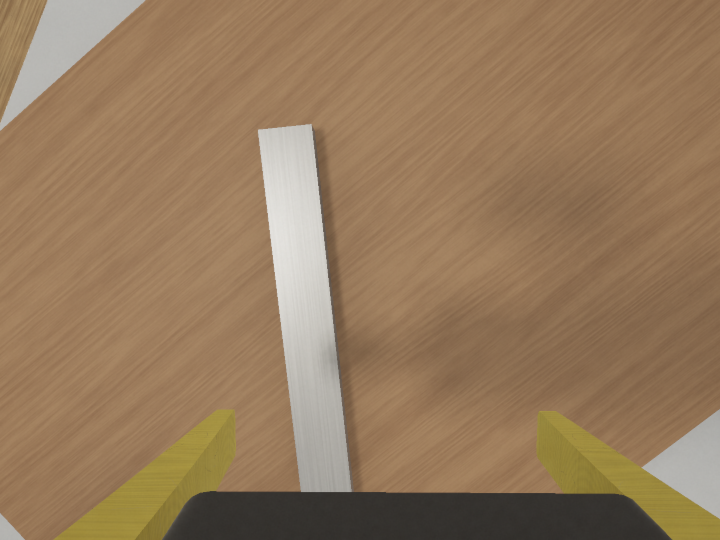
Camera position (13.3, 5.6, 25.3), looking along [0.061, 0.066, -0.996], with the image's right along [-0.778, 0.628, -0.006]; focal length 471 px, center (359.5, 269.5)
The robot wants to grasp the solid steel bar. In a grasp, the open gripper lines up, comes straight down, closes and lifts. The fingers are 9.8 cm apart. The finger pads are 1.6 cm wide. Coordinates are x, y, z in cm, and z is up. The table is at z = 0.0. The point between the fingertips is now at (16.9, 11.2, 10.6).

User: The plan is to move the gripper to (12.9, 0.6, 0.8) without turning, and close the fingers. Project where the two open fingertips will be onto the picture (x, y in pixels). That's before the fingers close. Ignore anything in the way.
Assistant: (213, 145) and (405, 145)

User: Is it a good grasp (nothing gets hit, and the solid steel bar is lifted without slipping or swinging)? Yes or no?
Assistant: No

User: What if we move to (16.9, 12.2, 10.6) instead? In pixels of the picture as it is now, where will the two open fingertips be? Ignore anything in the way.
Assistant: (255, 454) and (555, 455)

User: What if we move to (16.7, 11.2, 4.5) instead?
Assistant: (275, 370) and (491, 371)

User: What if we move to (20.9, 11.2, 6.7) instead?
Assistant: (186, 449) and (424, 450)

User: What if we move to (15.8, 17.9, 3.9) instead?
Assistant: (383, 462) and (589, 463)

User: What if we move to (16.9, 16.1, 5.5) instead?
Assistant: (338, 466) and (562, 467)

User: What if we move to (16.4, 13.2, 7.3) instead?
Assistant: (300, 425) and (548, 426)
